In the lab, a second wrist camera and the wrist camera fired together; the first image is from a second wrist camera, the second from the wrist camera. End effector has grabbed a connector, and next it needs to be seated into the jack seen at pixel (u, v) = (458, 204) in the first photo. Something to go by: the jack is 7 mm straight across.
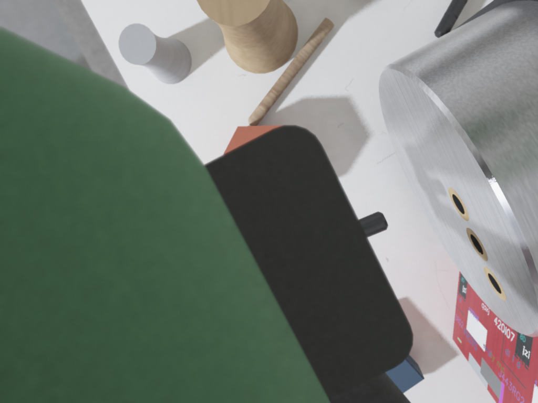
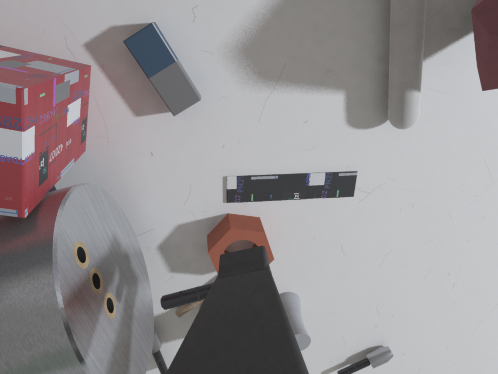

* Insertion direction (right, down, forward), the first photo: [0.88, -0.43, -0.18]
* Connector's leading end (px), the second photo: (162, 303)
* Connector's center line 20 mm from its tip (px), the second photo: (205, 292)
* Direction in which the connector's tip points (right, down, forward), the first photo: [0.90, -0.40, -0.17]
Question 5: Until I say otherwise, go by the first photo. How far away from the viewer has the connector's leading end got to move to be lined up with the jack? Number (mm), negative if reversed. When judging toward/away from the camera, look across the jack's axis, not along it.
3.3
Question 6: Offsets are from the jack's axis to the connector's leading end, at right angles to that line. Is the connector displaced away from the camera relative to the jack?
No
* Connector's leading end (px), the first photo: (385, 219)
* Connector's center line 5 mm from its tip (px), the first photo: (370, 225)
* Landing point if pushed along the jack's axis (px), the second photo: (114, 317)
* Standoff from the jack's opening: 21.9 mm
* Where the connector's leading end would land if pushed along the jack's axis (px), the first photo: (453, 188)
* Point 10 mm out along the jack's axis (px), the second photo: (131, 299)
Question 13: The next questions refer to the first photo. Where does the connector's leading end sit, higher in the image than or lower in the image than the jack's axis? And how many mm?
Higher, 4.9 mm
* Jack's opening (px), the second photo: (110, 305)
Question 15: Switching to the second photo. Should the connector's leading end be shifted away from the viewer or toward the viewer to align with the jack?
Toward
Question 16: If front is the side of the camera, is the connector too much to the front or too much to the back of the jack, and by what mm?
Too much to the back, 2.2 mm.
